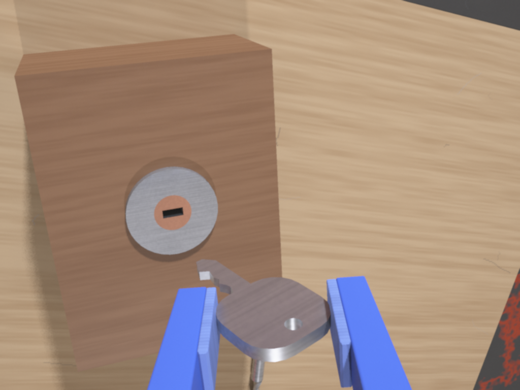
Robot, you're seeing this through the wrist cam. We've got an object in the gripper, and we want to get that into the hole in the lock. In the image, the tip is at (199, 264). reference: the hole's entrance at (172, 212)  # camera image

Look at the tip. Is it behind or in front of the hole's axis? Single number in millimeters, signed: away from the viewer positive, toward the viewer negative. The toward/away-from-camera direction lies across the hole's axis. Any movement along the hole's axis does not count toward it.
-3
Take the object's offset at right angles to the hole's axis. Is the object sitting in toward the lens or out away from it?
in
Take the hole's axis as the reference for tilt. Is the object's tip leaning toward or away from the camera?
It's leaning toward the camera.
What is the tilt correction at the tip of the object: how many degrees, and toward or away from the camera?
9° away from the camera
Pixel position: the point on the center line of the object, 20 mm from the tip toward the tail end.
(247, 297)
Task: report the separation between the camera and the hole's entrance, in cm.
19.3 cm
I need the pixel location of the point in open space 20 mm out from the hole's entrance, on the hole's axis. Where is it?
(184, 238)
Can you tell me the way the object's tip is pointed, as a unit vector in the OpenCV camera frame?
[-0.63, -0.31, 0.71]
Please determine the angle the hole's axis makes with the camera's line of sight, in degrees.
25
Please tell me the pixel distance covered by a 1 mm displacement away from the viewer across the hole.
2.8
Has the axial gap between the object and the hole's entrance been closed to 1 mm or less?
No
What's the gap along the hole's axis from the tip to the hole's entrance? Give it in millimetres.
43 mm
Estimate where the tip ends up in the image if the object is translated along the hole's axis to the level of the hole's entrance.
(171, 204)
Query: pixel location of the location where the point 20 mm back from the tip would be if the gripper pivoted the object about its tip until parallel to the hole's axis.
(218, 304)
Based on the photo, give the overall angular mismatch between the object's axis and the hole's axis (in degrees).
22
